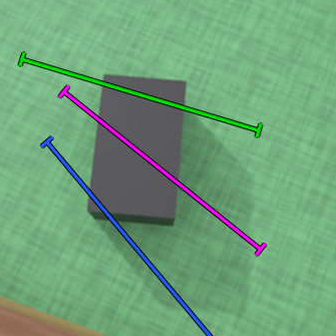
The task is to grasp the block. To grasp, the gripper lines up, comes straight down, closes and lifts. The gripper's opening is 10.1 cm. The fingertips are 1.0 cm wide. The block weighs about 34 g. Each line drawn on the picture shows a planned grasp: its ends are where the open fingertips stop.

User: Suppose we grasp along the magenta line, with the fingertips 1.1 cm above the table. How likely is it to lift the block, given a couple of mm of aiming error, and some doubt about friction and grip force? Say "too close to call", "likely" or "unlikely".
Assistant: likely
